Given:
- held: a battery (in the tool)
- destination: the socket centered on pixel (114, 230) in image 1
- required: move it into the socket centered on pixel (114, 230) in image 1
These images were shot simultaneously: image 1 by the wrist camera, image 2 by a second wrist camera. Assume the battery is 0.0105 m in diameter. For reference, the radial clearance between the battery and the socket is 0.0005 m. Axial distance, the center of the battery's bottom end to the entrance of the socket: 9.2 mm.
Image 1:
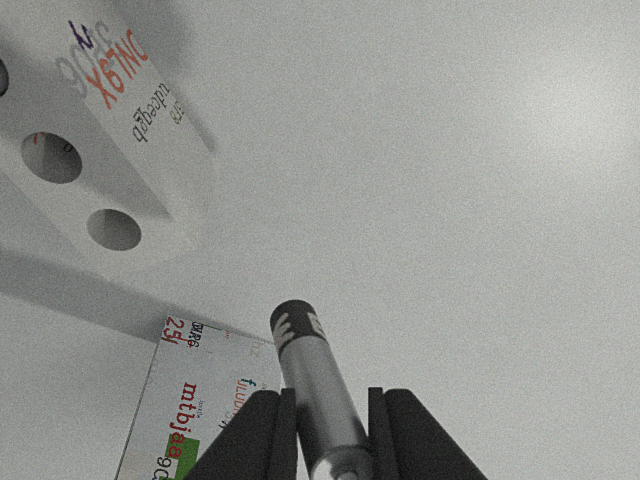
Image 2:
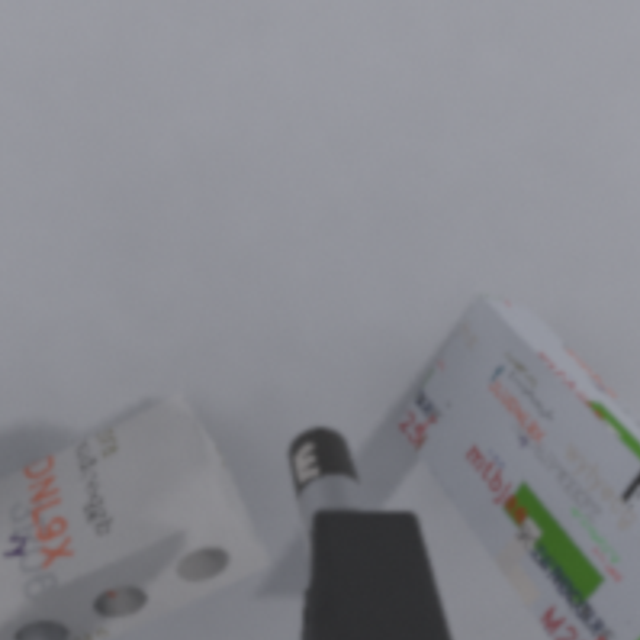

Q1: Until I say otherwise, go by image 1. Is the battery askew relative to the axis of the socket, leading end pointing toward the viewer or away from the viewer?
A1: away
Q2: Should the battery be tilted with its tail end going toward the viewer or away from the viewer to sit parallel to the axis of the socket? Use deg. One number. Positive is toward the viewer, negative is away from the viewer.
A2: -19
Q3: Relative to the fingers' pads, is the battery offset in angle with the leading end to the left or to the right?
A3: left
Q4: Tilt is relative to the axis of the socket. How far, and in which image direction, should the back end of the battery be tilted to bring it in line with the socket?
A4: 7° to the left
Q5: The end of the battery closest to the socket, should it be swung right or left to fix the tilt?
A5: It should be swung right.
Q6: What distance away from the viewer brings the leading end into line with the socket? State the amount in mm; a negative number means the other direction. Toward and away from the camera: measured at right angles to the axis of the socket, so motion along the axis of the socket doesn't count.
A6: -5
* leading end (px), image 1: (292, 319)
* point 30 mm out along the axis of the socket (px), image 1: (60, 338)
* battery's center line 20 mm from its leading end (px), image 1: (311, 374)
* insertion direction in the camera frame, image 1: [0.00, -0.62, 0.78]
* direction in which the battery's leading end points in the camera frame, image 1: [-0.22, -0.38, 0.90]
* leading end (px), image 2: (318, 451)
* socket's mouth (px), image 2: (202, 564)
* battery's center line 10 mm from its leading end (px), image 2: (326, 483)
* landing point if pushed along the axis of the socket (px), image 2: (298, 416)
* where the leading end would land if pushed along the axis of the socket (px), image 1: (294, 290)
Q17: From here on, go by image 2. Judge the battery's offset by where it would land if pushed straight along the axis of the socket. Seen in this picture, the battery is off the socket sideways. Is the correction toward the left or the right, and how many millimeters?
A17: Toward the left, 29 mm
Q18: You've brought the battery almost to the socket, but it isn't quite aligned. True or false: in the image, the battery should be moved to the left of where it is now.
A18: True
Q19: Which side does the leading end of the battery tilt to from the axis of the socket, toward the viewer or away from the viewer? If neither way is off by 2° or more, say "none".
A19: away
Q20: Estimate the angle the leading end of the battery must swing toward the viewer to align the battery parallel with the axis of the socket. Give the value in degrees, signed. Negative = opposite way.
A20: +17
